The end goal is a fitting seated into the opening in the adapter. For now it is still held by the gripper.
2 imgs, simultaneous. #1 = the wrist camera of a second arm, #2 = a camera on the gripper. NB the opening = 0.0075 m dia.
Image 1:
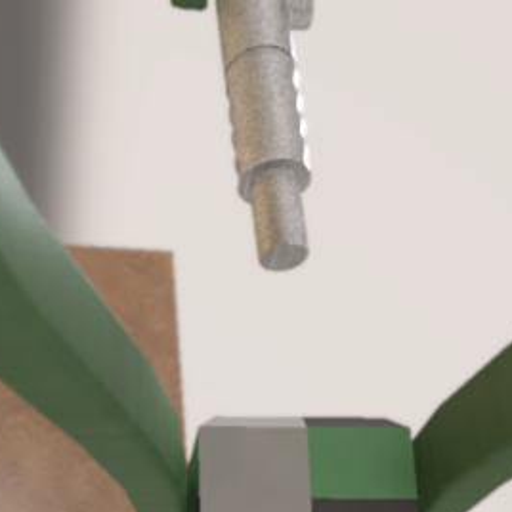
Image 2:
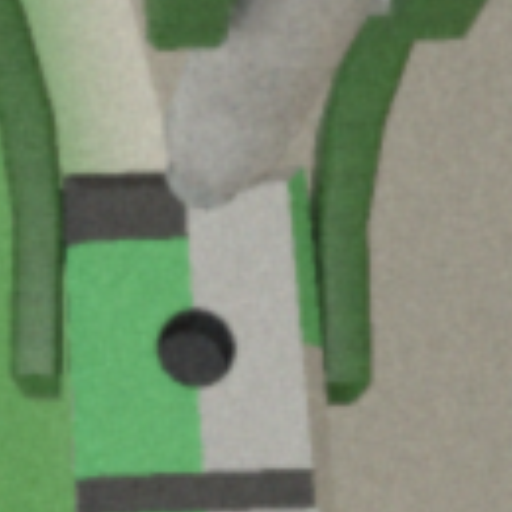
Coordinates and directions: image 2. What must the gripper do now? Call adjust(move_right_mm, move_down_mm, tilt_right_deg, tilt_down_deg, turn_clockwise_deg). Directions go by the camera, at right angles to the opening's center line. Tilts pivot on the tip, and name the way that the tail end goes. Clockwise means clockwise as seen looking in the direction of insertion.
adjust(0.6, 10.6, -4, 0, 0)
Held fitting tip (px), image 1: (283, 258)
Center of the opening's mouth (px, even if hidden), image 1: (275, 464)
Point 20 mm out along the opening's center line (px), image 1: (269, 331)
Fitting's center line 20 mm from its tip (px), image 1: (267, 129)
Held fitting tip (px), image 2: (204, 173)
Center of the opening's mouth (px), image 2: (195, 347)
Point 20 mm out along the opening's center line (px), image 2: (210, 305)
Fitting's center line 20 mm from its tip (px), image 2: (239, 101)
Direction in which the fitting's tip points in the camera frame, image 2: [-0.05, 0.38, 0.92]
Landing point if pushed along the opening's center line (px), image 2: (186, 241)
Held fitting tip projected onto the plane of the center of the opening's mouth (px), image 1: (293, 434)
